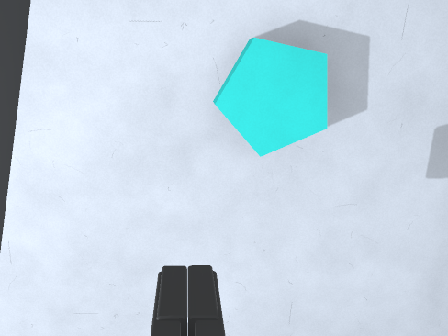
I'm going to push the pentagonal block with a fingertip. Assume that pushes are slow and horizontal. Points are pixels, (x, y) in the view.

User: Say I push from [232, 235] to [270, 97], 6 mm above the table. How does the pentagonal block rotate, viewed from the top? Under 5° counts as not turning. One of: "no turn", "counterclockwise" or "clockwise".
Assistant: no turn
